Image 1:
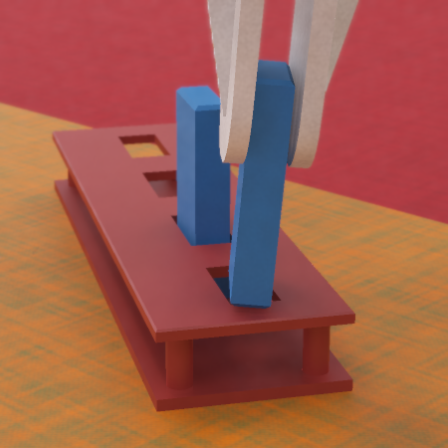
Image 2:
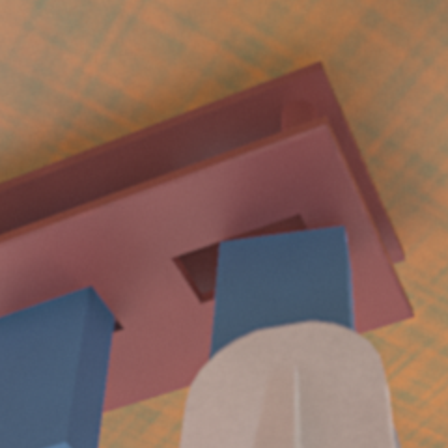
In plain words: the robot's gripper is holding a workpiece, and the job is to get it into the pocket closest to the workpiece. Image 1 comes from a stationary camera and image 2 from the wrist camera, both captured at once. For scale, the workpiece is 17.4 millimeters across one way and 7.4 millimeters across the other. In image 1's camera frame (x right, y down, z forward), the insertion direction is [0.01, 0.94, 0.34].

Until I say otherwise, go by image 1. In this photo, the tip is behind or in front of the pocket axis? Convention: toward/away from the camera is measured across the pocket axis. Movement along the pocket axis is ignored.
In front
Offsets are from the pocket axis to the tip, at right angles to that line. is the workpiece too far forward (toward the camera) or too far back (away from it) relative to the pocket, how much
too far forward, 6 mm
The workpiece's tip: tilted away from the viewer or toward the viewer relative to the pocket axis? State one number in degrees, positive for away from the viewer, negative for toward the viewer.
-1
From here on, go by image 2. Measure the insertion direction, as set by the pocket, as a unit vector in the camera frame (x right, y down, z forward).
[-0.03, -0.73, 0.69]
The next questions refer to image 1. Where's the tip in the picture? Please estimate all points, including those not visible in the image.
[248, 292]
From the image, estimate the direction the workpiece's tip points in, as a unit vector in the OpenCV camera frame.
[-0.08, 0.94, 0.32]
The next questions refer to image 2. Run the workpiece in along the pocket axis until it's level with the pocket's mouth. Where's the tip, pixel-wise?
[286, 249]
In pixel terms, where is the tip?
[286, 252]
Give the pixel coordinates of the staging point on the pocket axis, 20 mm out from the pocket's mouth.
[248, 361]
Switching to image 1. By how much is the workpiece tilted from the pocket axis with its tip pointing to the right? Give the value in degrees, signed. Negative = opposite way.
-5
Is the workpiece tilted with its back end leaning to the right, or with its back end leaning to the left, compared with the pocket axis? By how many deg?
5° right
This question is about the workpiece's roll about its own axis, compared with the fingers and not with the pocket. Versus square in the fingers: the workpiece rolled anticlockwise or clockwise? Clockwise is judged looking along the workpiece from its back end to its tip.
Clockwise
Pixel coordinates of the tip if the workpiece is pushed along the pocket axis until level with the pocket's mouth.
[248, 294]
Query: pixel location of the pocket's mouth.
[242, 283]
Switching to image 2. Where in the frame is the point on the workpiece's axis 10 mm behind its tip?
[285, 295]
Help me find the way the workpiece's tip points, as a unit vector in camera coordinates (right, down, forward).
[0.00, -0.67, 0.75]
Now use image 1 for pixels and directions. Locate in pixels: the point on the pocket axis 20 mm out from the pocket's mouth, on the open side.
[243, 184]
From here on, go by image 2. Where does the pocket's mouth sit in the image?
[248, 260]
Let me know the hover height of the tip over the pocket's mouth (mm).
1
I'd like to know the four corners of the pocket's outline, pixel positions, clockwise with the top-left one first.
[170, 258], [299, 213], [325, 263], [200, 304]
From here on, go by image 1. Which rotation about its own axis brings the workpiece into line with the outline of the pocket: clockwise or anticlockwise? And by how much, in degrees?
13° anticlockwise
